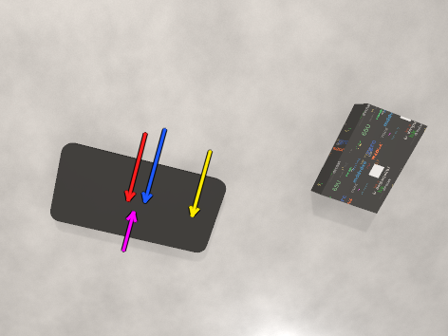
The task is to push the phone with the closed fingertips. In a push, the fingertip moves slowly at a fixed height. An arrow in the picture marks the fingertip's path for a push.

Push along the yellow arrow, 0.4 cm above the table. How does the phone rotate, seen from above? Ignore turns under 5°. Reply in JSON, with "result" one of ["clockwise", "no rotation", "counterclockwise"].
{"result": "clockwise"}
